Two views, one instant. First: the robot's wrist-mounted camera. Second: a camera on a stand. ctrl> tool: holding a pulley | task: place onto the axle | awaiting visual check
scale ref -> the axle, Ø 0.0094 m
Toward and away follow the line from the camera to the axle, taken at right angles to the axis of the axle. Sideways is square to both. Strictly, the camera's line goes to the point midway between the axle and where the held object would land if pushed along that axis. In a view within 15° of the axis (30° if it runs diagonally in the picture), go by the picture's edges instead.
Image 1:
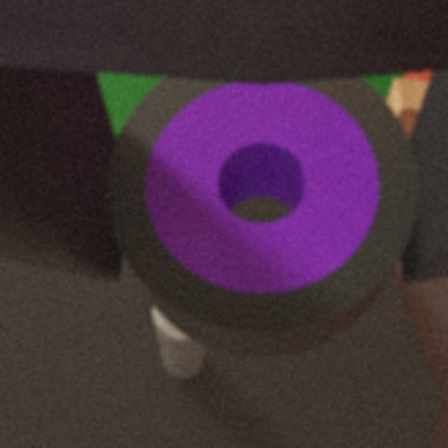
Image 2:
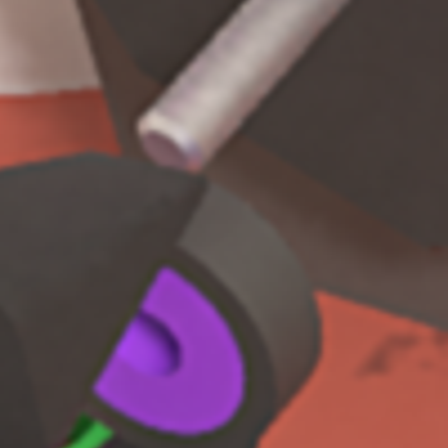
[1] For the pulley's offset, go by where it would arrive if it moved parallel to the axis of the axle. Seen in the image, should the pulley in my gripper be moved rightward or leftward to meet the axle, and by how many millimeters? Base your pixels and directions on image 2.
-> Leftward, 13.7 mm
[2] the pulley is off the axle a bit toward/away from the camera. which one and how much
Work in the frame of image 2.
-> away, 2.1 mm
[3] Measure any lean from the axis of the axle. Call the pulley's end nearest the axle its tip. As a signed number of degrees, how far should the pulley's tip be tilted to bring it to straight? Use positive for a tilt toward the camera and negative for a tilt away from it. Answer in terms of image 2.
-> +8°
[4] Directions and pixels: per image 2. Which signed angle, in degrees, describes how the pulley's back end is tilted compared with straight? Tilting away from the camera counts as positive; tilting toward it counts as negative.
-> -8°
